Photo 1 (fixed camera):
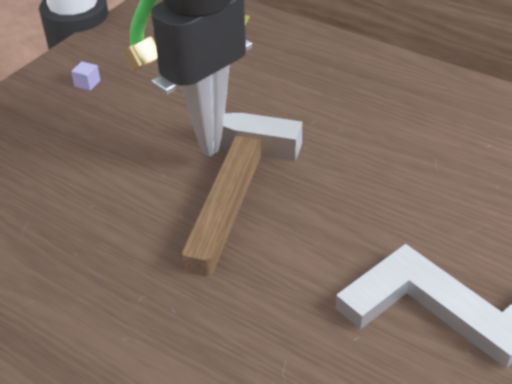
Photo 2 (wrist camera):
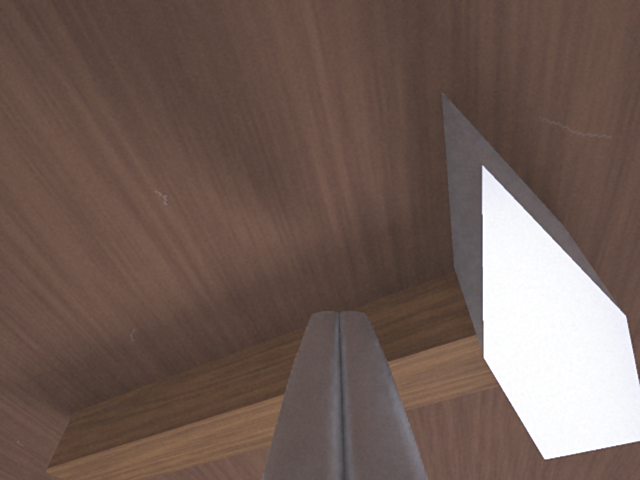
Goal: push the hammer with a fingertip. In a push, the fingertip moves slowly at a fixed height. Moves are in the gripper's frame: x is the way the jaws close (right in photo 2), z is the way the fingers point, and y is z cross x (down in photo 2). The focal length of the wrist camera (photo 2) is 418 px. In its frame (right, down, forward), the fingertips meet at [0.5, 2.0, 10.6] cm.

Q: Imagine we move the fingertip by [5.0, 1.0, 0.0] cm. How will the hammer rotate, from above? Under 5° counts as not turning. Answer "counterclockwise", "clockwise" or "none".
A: none
